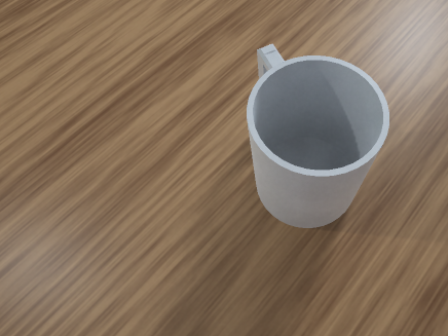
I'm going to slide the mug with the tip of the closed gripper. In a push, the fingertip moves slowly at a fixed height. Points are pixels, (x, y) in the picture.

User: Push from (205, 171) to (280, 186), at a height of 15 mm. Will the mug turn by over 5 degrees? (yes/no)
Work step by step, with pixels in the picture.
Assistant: In the picture, it goes mostly right.
The center of mass is at (305, 148). Projected to the push's height, it's at (303, 165).
The push's line passes below the center of mass.
Pushing right, below the center of mass, turns it counterclockwise.
Answer: yes
